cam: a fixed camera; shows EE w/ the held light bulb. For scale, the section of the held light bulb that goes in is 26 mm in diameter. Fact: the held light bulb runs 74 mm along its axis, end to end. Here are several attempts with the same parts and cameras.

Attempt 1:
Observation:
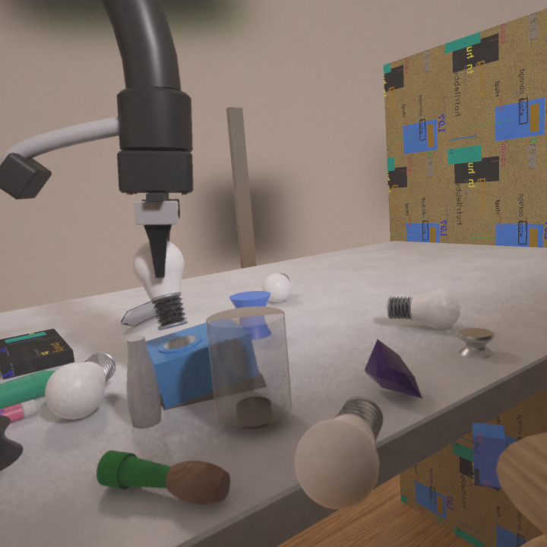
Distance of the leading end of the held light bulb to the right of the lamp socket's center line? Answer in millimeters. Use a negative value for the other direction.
-2.1

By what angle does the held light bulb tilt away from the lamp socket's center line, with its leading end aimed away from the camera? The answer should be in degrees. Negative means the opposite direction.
-18.2

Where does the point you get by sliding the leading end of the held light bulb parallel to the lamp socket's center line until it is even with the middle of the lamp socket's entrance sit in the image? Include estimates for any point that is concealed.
(177, 342)

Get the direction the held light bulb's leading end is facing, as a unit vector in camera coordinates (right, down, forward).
[0.25, 0.96, -0.10]

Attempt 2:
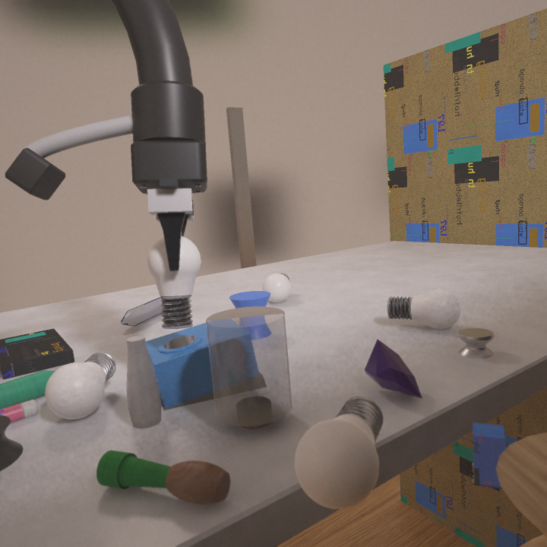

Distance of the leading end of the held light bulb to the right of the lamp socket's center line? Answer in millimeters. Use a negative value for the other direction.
1.2

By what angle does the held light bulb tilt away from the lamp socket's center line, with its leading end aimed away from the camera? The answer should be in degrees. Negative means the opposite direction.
-8.2

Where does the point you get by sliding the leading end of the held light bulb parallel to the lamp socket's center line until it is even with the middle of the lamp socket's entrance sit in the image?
(182, 343)

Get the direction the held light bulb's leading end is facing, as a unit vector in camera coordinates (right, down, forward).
[0.04, 1.00, 0.03]

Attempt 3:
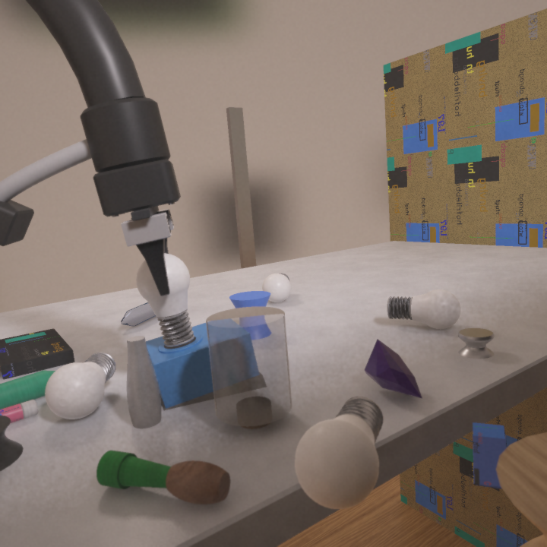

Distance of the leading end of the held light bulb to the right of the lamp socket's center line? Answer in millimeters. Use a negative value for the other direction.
0.0

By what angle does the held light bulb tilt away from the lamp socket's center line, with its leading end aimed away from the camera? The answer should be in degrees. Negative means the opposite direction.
0.0

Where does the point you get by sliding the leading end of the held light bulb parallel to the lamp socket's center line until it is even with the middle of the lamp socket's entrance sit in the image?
(180, 342)

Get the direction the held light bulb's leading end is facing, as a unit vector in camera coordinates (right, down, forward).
[0.21, 0.96, 0.21]

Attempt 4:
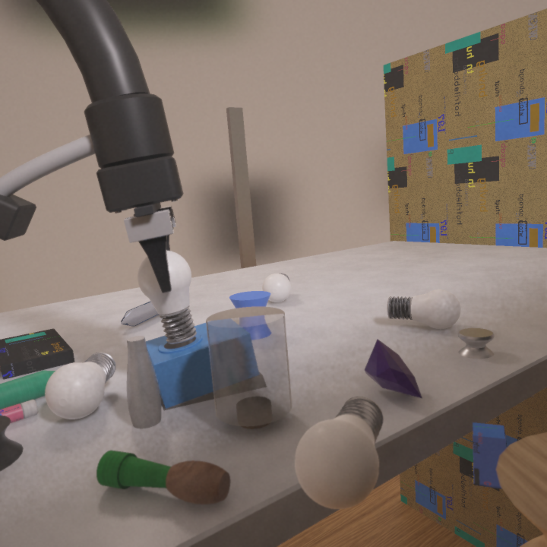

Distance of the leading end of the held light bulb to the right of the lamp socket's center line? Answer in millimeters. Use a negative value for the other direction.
2.5

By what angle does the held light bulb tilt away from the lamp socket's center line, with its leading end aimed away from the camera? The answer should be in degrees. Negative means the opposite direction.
-0.4

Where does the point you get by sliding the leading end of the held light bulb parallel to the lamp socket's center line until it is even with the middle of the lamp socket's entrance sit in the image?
(183, 341)

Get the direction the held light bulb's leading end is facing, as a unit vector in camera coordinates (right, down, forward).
[0.22, 0.95, 0.21]

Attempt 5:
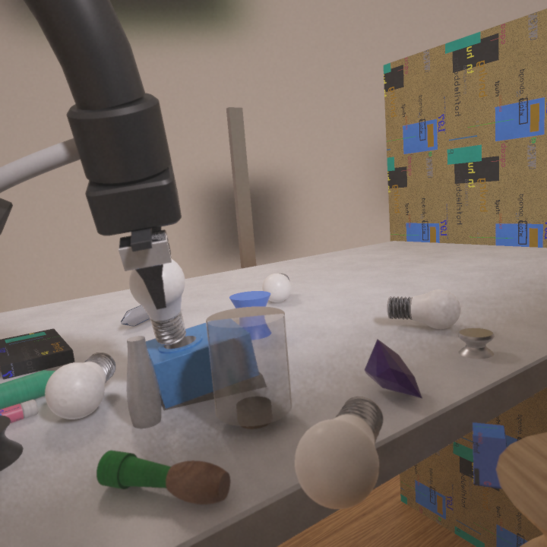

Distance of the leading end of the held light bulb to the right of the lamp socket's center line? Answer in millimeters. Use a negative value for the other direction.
-5.5

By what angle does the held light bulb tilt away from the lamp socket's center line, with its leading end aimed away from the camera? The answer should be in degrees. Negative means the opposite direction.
20.4

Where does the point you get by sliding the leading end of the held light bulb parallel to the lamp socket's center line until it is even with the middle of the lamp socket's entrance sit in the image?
(173, 342)

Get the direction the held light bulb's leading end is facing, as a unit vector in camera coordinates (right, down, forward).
[0.09, 0.84, 0.53]

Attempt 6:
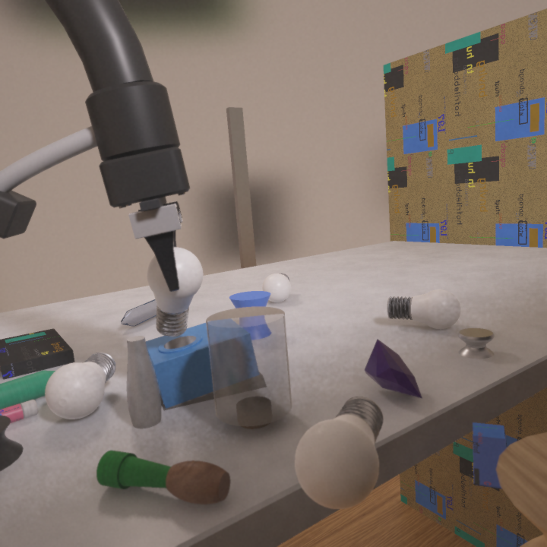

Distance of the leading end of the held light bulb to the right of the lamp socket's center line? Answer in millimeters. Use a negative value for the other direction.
-3.5

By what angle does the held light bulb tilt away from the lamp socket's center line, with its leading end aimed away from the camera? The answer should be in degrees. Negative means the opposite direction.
27.4

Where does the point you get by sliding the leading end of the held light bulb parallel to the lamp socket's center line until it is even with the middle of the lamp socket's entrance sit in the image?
(175, 342)

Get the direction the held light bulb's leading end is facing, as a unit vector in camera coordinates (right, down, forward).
[-0.17, 0.82, 0.55]
